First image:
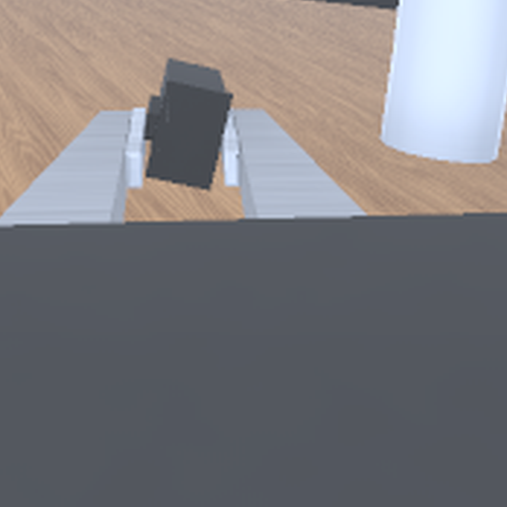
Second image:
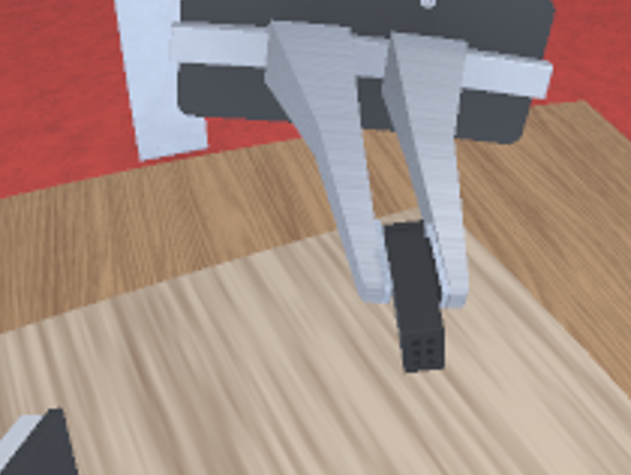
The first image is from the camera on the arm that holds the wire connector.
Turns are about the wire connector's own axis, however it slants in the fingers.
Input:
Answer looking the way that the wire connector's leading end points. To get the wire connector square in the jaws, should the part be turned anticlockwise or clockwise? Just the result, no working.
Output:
Anticlockwise
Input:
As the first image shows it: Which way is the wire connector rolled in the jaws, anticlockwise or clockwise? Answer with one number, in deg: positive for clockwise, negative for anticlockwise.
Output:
14
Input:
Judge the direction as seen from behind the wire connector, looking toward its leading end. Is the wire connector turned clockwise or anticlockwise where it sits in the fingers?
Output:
Clockwise
